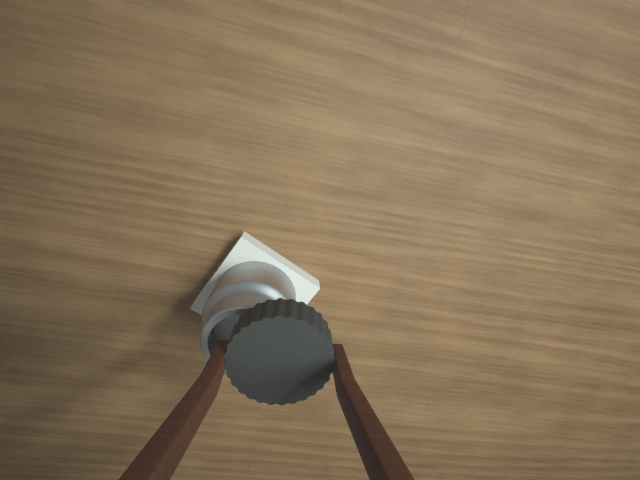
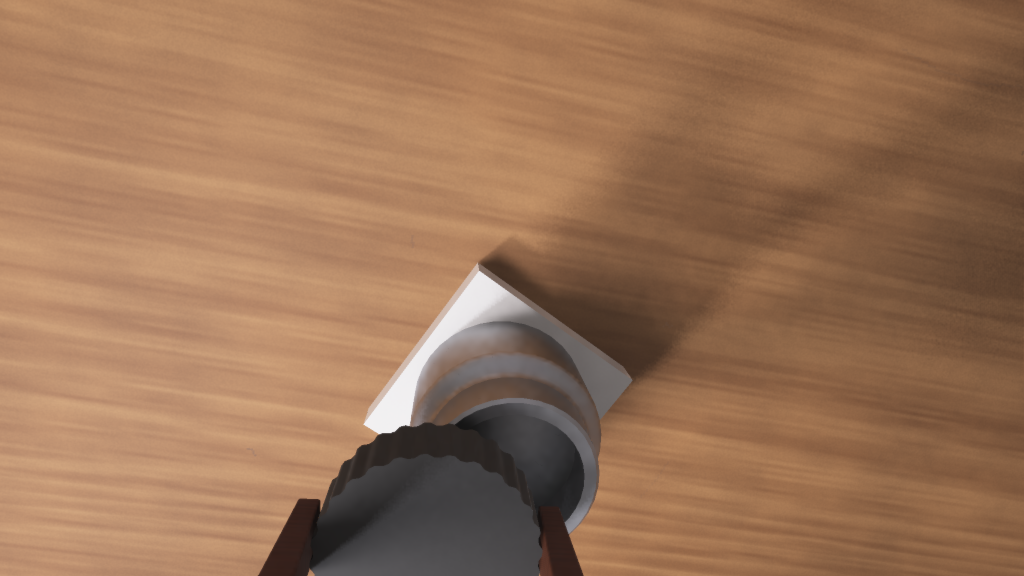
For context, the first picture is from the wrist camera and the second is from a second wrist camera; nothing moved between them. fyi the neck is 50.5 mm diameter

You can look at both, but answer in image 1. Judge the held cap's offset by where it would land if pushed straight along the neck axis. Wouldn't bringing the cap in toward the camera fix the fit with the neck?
No
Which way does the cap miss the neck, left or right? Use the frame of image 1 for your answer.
right
